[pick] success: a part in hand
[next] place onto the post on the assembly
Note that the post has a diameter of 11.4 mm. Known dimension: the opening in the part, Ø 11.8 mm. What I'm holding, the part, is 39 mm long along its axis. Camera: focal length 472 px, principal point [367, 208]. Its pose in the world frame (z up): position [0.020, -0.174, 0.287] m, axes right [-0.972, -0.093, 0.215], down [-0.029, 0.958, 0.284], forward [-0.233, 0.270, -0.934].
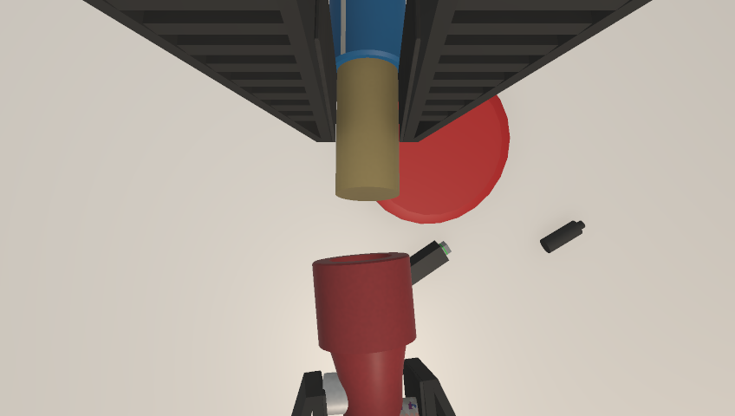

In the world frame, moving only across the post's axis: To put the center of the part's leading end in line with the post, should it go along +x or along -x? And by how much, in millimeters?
0.3 mm +x
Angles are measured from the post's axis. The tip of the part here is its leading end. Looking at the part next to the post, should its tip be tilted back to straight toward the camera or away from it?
Its tip should be tilted back away from the camera.
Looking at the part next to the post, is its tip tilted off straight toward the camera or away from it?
Its tip is tilted off toward the camera.
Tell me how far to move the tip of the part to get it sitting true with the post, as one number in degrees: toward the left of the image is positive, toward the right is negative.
-4.9°
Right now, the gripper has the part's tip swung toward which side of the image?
Left
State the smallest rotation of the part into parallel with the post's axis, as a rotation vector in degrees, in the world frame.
[9, 3, -6]
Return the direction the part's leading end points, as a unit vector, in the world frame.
[0.11, -0.94, -0.32]
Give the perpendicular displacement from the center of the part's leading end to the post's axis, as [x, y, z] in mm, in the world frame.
[0.3, -3.0, 5.8]
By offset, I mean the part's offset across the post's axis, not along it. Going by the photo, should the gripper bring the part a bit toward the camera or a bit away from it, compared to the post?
A bit toward the camera, 6.5 mm.
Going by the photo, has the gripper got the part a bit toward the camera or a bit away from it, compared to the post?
A bit away from the camera, 6.5 mm.
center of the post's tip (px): [367, 194]
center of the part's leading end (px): [360, 257]
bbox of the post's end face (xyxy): [335, 186, 399, 201]
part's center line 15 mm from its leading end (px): [367, 338]
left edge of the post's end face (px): [335, 194]
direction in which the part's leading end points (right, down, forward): [-0.08, -1.00, 0.02]
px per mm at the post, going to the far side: 1.3
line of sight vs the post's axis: 77.1°
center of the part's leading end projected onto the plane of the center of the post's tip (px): [360, 202]
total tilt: 11.3°
